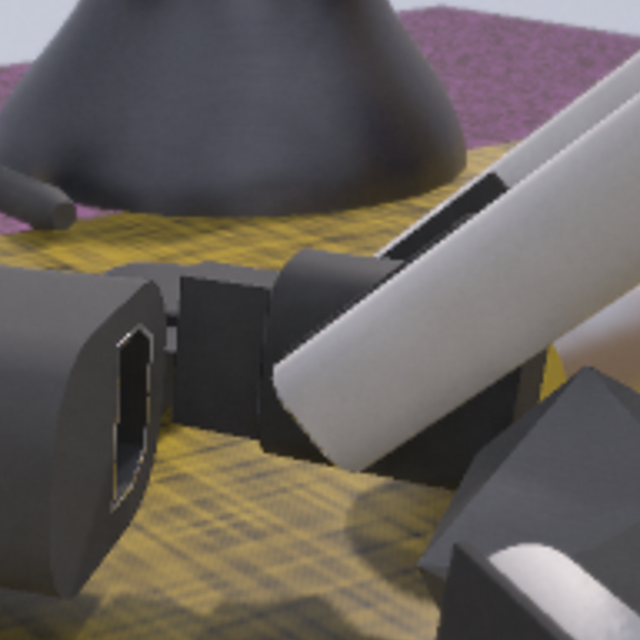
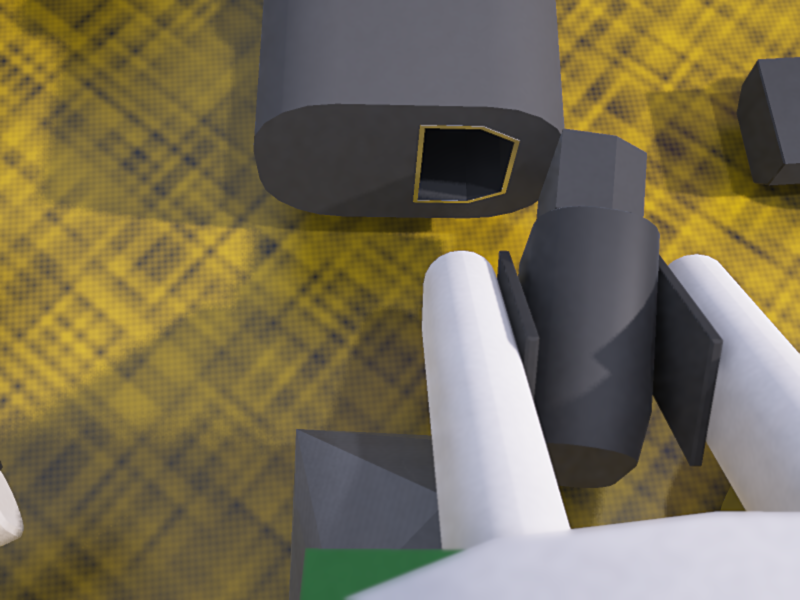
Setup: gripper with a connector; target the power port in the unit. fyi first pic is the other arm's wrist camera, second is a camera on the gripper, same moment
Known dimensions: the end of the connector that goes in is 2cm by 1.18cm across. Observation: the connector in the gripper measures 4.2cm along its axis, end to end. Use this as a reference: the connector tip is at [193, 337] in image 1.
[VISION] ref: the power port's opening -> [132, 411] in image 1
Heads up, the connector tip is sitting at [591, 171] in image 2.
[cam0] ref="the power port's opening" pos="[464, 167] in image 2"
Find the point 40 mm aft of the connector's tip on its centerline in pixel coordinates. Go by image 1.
[509, 390]
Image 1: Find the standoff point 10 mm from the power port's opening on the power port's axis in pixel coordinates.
[211, 421]
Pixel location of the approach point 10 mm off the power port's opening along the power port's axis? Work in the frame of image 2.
[465, 229]
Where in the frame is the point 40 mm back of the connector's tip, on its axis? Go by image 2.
[570, 449]
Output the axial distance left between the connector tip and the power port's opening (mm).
2.7 mm
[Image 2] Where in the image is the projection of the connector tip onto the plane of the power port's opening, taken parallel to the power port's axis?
[590, 154]
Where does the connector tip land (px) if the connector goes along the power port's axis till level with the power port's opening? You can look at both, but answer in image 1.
[173, 335]
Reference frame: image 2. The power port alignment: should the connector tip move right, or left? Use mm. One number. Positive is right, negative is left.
-17.9
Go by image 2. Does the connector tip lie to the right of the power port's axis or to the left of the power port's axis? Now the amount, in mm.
Right, 17.9 mm
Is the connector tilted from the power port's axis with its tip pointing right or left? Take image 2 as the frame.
Right
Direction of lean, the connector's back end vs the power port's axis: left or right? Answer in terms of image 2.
Left
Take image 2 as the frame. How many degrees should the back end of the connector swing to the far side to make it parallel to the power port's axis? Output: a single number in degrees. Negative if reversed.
1
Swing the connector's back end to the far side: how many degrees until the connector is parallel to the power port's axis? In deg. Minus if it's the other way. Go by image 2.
1
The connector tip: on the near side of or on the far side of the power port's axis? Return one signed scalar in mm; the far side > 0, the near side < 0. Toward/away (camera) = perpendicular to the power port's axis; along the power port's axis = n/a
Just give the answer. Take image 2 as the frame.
-1.0
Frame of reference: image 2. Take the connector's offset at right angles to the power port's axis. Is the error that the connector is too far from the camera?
No
